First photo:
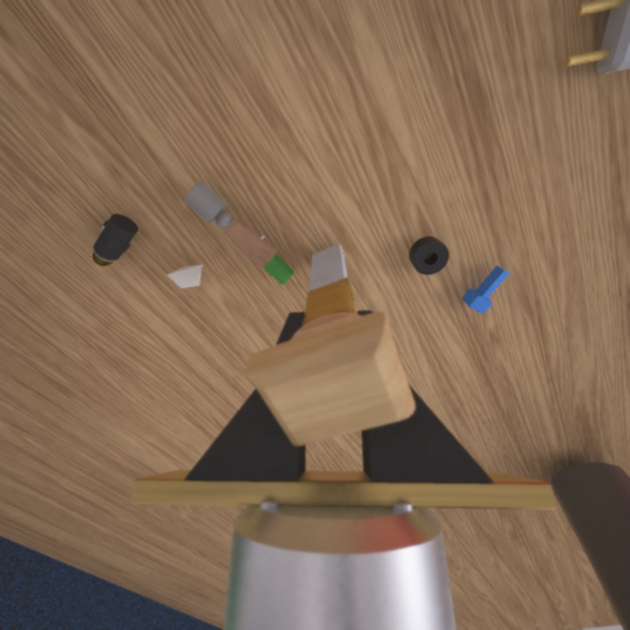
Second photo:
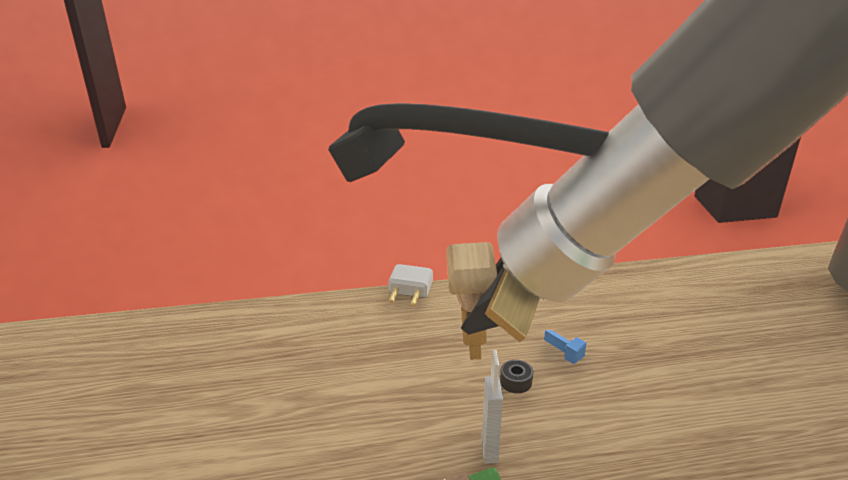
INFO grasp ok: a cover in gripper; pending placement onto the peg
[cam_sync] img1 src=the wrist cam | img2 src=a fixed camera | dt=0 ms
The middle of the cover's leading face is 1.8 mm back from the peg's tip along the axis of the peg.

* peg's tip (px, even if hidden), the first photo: (329, 314)
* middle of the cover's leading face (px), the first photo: (330, 290)
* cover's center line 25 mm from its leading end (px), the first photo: (330, 316)
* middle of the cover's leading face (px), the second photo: (474, 349)
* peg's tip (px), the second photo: (495, 357)
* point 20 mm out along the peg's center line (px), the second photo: (497, 332)
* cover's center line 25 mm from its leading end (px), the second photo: (473, 318)
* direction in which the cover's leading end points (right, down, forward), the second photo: [0.06, 0.85, 0.53]
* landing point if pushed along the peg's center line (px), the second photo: (474, 351)
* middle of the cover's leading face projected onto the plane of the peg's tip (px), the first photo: (330, 289)
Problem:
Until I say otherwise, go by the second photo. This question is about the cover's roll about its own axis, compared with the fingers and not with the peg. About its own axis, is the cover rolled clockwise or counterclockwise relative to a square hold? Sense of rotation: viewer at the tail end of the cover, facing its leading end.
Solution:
counterclockwise
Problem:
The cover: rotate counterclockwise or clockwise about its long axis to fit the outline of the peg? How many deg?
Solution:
1 degree counterclockwise
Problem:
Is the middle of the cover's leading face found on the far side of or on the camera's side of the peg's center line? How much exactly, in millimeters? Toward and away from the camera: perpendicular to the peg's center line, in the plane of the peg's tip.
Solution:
4 mm to the far side
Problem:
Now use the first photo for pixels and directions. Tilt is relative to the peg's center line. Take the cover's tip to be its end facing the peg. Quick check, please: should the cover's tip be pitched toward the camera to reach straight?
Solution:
Yes
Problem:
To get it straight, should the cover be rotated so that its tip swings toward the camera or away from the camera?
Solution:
Toward the camera
